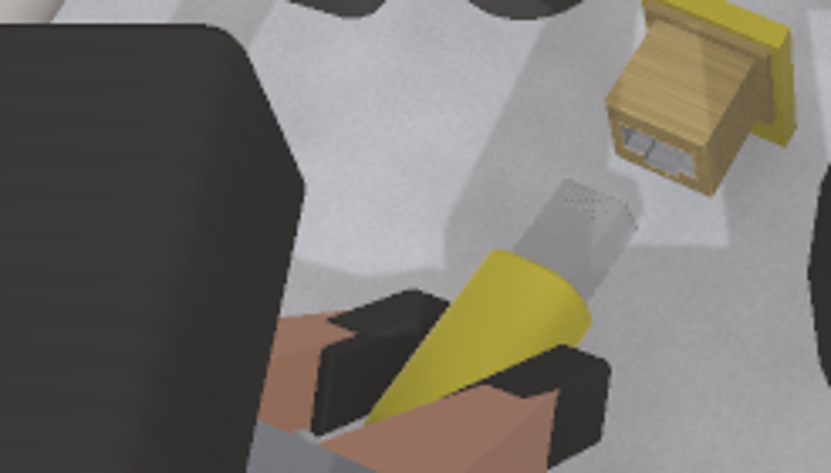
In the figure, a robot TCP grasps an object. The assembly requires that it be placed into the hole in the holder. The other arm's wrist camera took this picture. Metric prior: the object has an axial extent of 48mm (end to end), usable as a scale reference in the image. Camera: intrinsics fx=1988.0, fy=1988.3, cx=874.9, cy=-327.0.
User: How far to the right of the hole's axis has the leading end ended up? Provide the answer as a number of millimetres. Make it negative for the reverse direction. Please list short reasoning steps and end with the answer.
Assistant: Leading end at (602, 202), hole at (658, 151)
Gap along the axis ≈ 10.9 mm
Pushed straight in, it lands at (638, 143)
Its miss has a component of 20.6 px left
Scale that way ≈ 6.57 px/mm
Offset = 20.6 / 6.57 = 3.1 mm
So: -3.1

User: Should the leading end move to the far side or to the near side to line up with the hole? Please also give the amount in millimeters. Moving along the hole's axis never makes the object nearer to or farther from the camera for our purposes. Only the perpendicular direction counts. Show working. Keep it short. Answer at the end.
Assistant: Leading end at (602, 202), hole at (658, 151)
Gap along the axis ≈ 10.9 mm
Pushed straight in, it lands at (638, 143)
Its miss has a component of 3.4 px to the far side
Scale that way ≈ 2.6 px/mm
Offset = 3.4 / 2.6 = 1.3 mm
So: Near side, 1.3 mm

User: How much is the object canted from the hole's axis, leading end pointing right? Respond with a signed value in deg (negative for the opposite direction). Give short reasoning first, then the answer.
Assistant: Leading end at (602, 202)
30 mm back along its center line: (480, 373)
If it were straight, that would be at (493, 381)
The difference has a component of 15.2 px left
At about 7.13 px/mm, that's 15.2 / 7.13 = 2.1 mm
Its back end leans asin(2.1 / 30) = 4° that way, so its leading end points right
So: 4

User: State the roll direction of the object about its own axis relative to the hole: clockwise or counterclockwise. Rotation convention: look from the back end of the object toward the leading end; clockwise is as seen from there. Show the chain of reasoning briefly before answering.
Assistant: Across its leading end, its midline runs from (572, 190) to (633, 215)
Matched to the hole, that would run from (570, 185) to (634, 220)
So it's rolled about 14° counterclockwise
So: Counterclockwise

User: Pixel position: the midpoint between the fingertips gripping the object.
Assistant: (502, 362)

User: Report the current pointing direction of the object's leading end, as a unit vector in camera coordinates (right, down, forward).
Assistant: [0.49, -0.64, 0.59]
